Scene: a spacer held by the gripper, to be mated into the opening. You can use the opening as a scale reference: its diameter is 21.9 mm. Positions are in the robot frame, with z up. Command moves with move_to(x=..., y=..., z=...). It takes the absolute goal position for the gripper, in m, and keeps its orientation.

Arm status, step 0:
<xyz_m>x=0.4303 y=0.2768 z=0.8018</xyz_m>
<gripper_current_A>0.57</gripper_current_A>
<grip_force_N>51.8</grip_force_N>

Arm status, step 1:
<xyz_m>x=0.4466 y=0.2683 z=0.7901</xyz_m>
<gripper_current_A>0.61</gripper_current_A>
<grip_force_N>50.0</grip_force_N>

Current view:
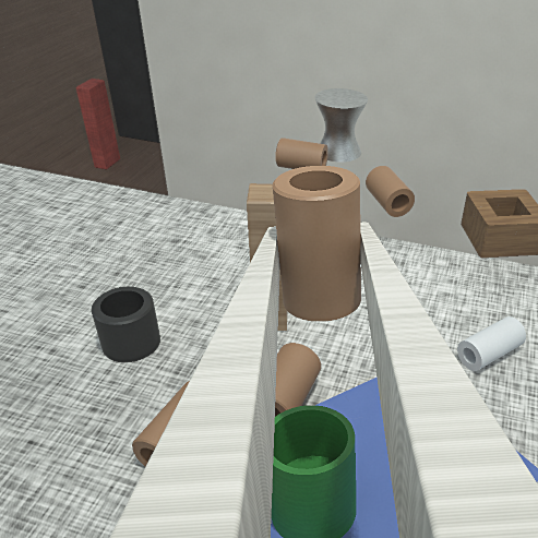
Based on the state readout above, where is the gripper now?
x=0.4466 y=0.2683 z=0.7901

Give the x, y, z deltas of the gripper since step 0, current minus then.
x=0.0163 y=-0.0085 z=-0.0117

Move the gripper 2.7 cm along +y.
move_to(x=0.4466, y=0.2953, z=0.7901)
